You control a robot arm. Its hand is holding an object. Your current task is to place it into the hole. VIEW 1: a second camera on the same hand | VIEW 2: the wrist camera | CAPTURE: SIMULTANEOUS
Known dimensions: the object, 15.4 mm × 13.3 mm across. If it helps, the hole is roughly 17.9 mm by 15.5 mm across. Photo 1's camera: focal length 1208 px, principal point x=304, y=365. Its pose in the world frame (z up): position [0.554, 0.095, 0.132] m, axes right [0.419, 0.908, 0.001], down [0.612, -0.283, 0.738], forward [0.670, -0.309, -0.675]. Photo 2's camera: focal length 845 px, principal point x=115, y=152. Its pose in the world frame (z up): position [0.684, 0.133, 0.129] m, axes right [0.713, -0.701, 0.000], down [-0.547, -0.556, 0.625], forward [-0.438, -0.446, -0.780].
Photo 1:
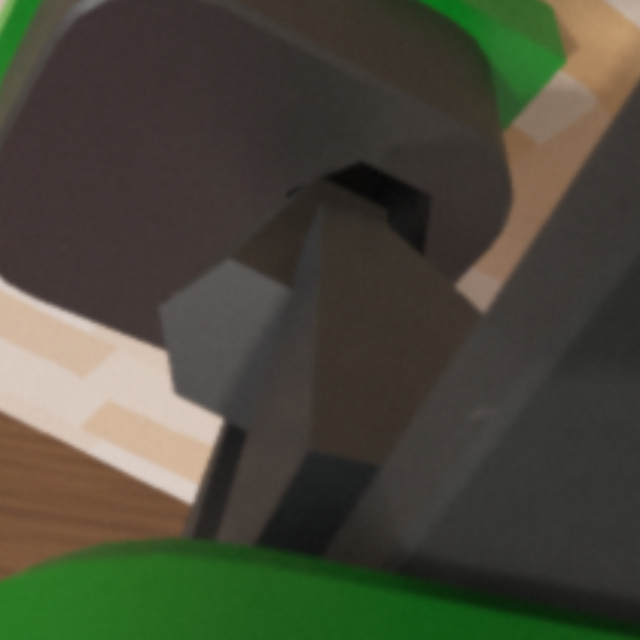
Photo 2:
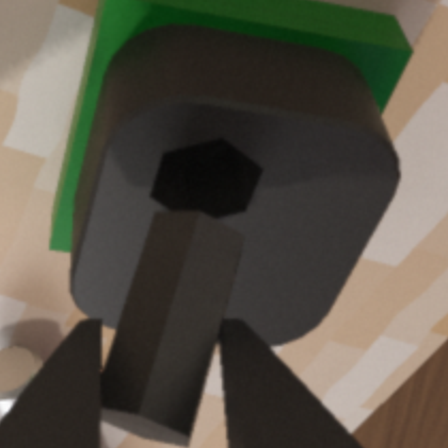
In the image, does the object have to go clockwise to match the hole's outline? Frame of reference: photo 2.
Yes.
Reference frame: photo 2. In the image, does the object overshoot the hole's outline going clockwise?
No.
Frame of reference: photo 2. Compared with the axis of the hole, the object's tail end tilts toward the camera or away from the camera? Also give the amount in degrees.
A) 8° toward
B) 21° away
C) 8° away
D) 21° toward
B
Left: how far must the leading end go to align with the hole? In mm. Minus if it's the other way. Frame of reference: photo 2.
-2
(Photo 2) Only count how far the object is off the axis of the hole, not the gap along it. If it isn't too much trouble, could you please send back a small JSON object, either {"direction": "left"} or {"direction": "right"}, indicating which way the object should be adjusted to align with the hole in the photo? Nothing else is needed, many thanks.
{"direction": "right"}
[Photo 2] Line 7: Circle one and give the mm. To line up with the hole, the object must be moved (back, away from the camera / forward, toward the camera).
Forward, toward the camera, 4 mm
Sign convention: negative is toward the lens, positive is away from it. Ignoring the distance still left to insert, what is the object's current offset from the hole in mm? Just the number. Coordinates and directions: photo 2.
4
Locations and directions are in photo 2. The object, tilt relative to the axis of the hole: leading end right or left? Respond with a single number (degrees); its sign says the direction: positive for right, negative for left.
21
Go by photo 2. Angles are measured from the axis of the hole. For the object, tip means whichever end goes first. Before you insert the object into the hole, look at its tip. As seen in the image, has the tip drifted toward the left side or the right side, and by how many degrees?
The right side, 21 degrees
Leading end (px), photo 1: x=326, y=249
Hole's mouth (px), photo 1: x=356, y=226
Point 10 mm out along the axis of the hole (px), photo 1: x=359, y=290
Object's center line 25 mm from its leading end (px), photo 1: x=257, y=331
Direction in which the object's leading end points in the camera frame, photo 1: [0.25, -0.36, 0.90]
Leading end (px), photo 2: x=198, y=233
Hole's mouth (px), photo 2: x=205, y=183
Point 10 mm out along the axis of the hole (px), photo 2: x=211, y=228
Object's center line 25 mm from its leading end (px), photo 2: x=149, y=396
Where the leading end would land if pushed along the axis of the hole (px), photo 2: x=195, y=202
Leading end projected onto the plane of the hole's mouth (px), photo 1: x=326, y=207
